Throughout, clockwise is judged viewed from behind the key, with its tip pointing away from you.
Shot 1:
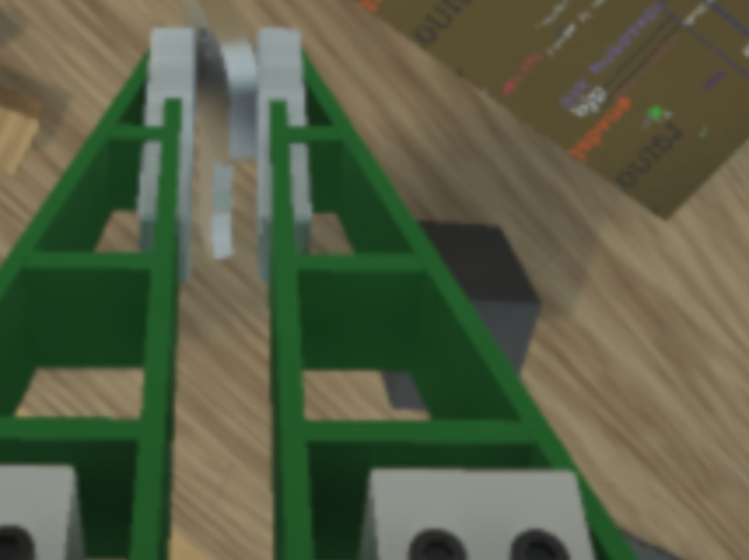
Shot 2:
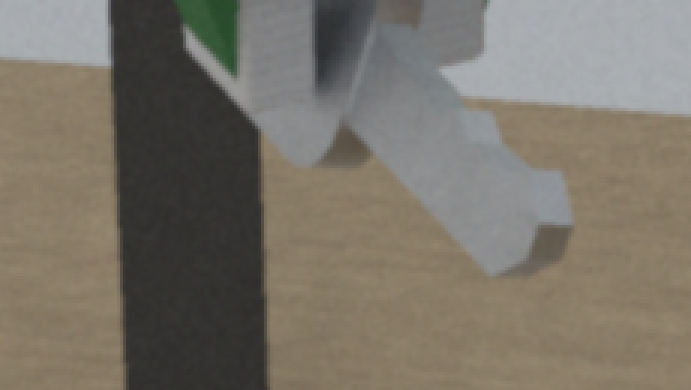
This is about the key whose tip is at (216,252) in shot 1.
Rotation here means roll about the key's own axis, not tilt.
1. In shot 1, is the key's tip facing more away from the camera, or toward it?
away
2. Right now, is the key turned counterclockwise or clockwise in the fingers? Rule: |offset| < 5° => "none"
counterclockwise
